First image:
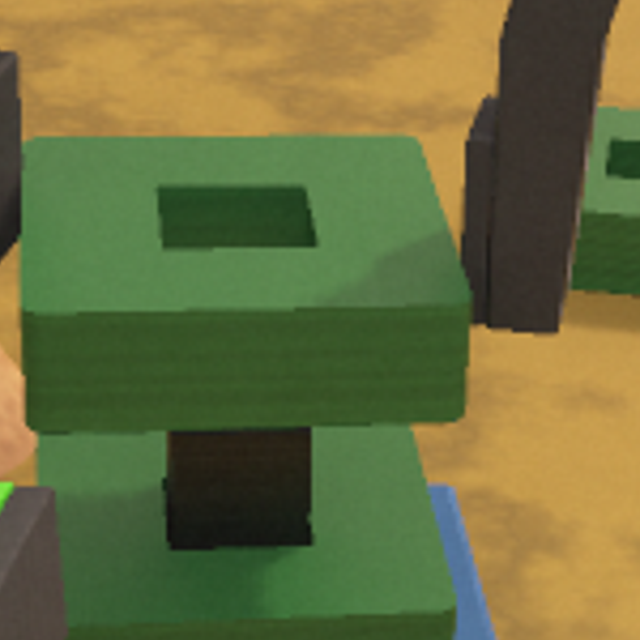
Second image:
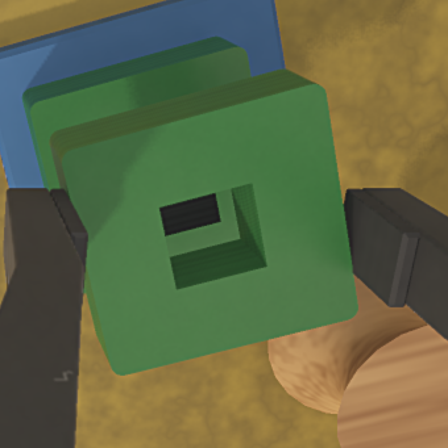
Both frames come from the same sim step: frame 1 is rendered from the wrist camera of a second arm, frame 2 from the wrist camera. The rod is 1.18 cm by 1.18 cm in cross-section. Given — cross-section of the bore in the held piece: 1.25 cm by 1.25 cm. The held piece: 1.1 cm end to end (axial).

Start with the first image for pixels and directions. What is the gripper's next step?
It's lined up and straight, so push it straight on.

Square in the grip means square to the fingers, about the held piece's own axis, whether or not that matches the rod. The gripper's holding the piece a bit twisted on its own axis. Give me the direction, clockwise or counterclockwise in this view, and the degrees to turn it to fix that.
Clockwise, 16°

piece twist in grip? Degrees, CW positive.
-16°

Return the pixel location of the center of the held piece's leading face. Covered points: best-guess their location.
(235, 331)

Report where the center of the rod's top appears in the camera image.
(237, 401)

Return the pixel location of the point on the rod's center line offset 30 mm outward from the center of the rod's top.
(239, 70)

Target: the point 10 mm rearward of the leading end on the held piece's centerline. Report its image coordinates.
(235, 223)

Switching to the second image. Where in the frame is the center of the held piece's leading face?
(190, 211)

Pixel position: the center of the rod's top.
(176, 197)

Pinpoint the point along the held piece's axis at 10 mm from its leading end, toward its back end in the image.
(212, 235)

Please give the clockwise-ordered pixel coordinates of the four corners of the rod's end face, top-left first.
(130, 171), (207, 151), (221, 221), (145, 241)

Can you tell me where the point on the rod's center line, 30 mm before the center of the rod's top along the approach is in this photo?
(244, 274)

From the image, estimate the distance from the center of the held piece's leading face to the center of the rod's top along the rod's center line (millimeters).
6.7

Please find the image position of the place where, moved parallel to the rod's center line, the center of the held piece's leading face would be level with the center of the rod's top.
(177, 196)

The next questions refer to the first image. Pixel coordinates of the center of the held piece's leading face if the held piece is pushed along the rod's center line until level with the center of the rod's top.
(235, 401)

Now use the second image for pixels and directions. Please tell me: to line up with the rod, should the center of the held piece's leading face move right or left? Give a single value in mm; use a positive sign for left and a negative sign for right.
0.2
